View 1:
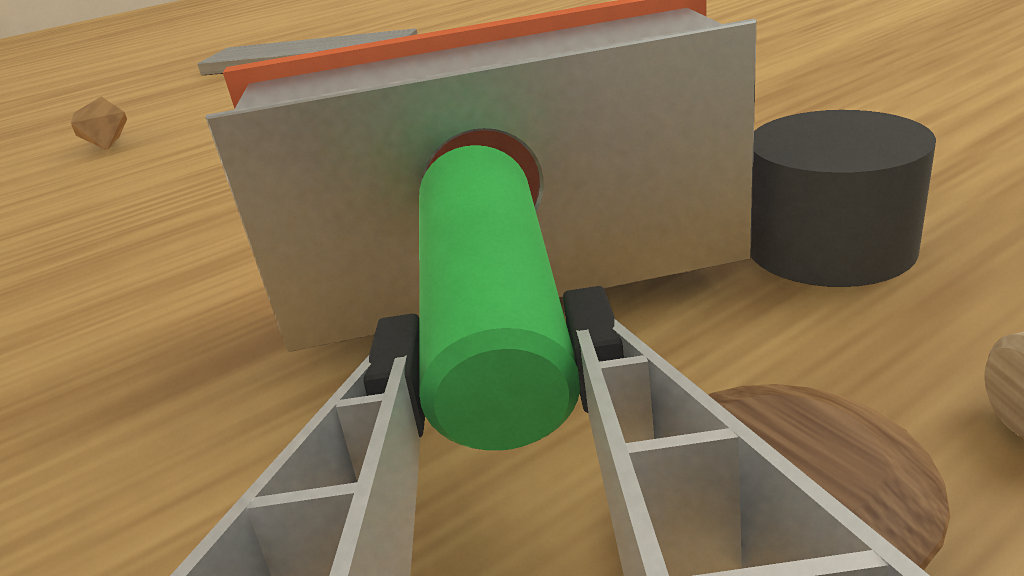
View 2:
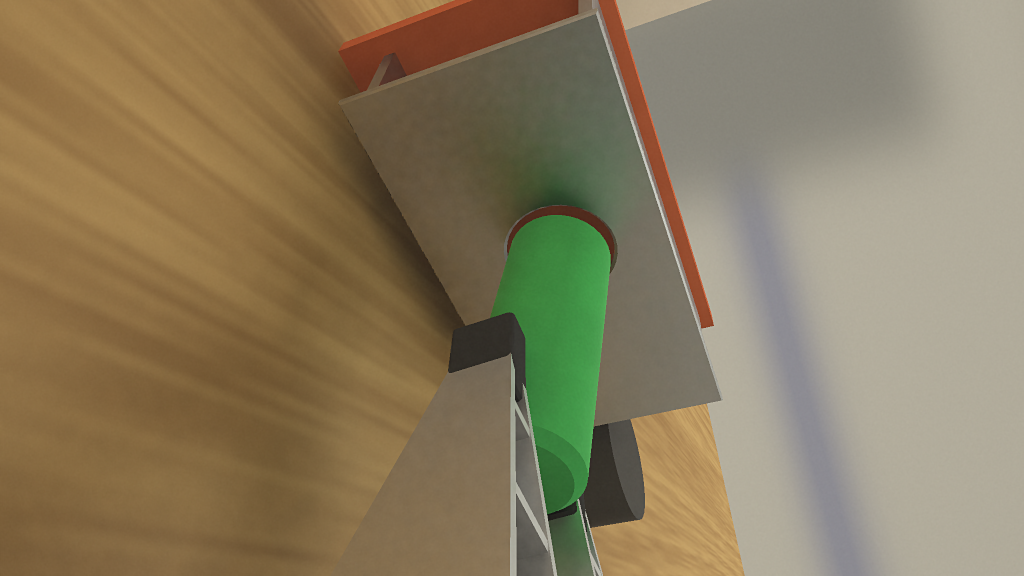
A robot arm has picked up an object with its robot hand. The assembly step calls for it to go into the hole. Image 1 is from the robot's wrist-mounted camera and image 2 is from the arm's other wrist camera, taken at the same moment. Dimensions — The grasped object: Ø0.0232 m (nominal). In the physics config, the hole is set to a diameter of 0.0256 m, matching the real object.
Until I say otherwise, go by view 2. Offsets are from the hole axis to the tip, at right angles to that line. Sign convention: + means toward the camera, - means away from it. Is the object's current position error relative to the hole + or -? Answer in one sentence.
The error is +.
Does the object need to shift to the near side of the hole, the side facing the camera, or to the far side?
far
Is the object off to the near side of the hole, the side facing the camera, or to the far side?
near
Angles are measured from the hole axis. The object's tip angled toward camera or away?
away
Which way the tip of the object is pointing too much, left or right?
It points too much to the right.
